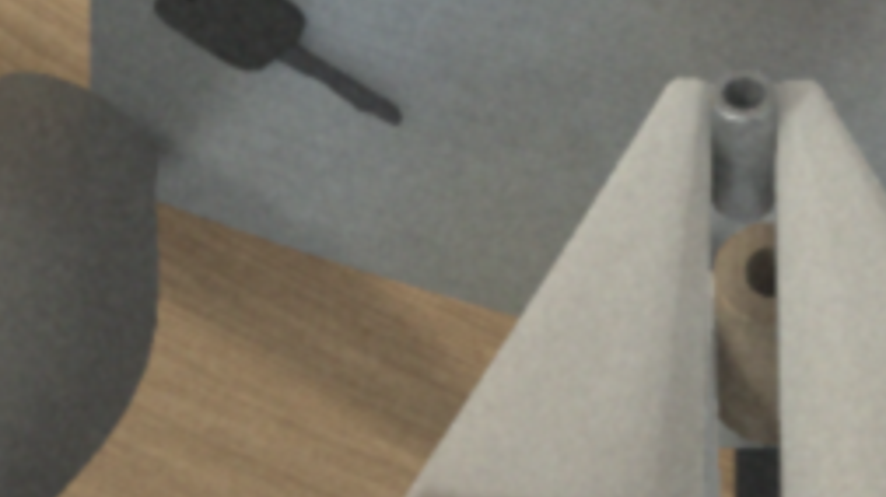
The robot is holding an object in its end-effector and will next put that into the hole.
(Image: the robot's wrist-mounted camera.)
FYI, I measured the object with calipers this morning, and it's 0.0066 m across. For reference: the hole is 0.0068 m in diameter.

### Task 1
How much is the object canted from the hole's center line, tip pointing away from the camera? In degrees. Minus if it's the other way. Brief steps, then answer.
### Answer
If it were straight, the object would be seen about 29° from end-on
It's seen about 38° from end-on
Its rear end leans 38 - 29 = 9° farther from the camera, so its tip points closer to the camera
Answer: -9
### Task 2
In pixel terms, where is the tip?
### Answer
[743, 198]
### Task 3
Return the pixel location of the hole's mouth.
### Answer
[773, 271]
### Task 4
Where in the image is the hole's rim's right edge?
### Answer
[803, 272]
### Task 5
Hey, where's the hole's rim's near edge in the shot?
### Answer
[773, 298]
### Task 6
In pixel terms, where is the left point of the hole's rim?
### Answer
[743, 271]
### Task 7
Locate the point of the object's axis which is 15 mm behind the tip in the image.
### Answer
[744, 103]
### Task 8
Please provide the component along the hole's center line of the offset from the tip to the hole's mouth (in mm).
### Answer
17.4 mm
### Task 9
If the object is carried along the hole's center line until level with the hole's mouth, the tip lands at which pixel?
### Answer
[744, 271]
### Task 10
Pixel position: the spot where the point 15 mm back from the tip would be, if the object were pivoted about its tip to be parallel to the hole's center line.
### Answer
[743, 122]
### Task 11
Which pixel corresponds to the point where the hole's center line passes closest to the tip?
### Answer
[776, 198]
